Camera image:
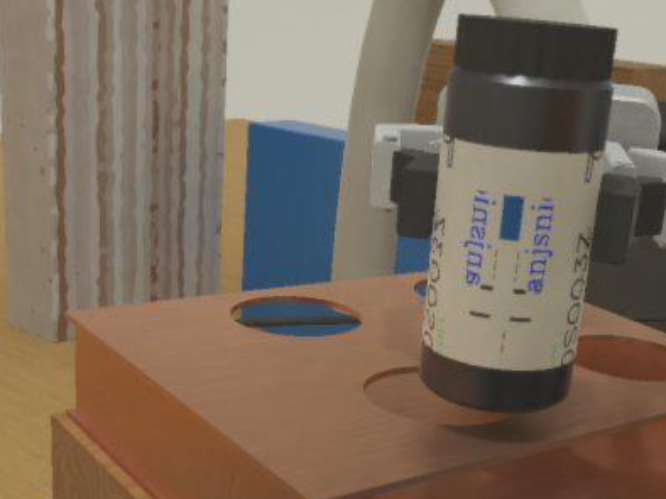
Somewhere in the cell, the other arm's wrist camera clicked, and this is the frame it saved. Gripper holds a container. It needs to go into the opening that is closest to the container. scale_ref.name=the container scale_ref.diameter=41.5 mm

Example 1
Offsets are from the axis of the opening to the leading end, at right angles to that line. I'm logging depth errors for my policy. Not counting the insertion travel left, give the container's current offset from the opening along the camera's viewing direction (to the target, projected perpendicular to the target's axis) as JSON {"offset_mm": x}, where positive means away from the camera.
{"offset_mm": -10.5}
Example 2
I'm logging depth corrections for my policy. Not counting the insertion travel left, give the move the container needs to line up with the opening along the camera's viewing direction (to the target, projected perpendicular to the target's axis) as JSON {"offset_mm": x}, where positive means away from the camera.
{"offset_mm": 10.5}
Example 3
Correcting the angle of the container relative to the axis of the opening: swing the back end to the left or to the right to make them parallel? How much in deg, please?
0°
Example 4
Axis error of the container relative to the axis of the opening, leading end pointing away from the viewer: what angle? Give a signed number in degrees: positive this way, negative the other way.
0
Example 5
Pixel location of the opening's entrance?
(441, 393)
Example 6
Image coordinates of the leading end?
(493, 387)
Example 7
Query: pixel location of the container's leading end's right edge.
(561, 394)
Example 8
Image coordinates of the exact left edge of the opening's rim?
(363, 384)
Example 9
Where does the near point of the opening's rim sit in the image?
(436, 423)
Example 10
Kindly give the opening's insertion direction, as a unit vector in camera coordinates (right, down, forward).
[-0.09, 0.94, 0.32]
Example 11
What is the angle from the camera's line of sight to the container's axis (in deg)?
70°
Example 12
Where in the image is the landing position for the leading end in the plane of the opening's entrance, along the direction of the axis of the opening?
(490, 412)
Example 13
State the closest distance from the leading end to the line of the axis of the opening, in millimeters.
17.6 mm
